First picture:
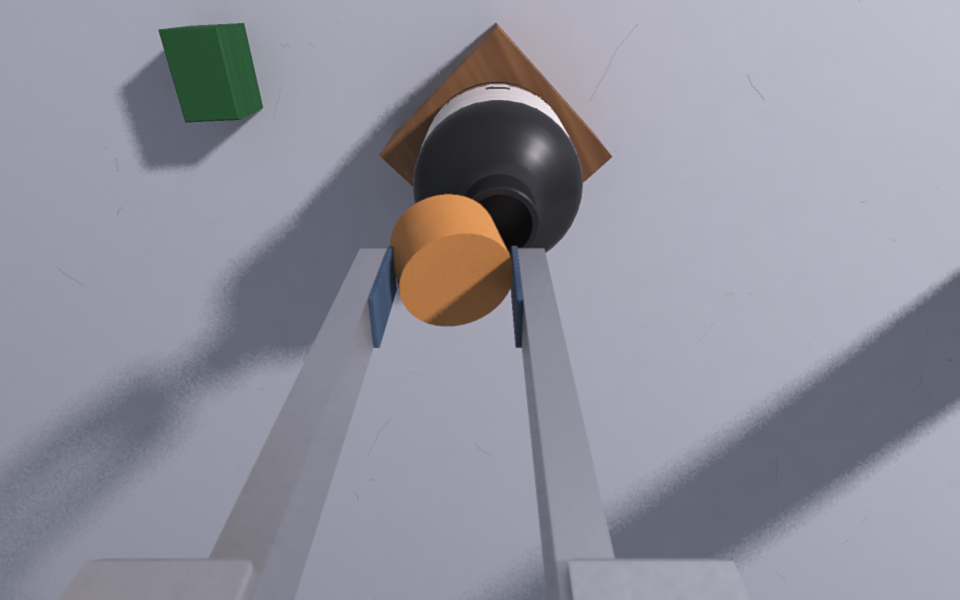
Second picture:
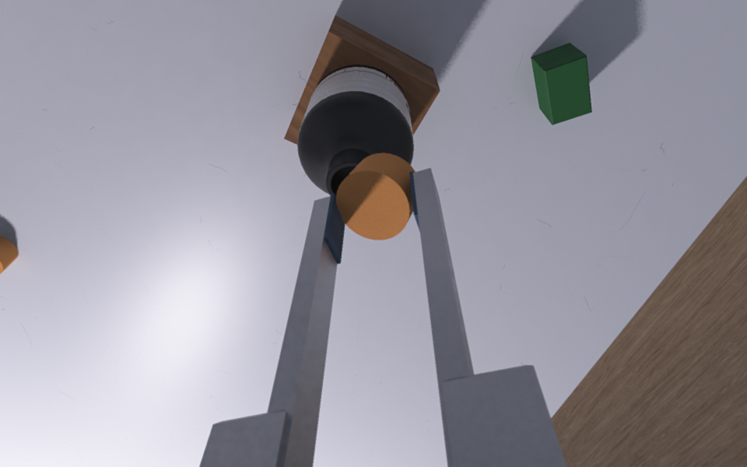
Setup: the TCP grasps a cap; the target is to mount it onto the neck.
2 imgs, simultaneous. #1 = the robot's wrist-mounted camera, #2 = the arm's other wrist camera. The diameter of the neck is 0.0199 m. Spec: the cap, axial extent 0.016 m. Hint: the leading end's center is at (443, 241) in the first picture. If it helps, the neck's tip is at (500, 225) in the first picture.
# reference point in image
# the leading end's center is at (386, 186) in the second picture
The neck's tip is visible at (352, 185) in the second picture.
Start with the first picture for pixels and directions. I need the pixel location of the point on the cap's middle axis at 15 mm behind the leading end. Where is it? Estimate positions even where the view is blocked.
(456, 279)

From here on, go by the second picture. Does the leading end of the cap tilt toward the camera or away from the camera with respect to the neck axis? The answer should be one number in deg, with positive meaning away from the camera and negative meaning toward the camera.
+5.4

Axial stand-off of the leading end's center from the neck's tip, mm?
8.3 mm

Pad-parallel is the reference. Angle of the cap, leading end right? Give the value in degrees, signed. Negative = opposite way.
+14.6

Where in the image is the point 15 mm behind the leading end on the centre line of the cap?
(373, 205)

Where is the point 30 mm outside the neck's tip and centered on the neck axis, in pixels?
(347, 234)

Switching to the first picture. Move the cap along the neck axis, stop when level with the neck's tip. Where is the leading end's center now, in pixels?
(445, 227)

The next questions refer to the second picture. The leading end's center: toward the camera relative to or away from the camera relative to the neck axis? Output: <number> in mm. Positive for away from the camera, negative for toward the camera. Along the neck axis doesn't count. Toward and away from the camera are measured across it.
-5.4

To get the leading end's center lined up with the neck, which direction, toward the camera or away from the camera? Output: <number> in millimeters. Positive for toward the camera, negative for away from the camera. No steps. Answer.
-5.4

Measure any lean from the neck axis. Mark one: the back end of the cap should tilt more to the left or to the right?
right

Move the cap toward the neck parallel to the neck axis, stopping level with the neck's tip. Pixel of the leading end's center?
(386, 174)
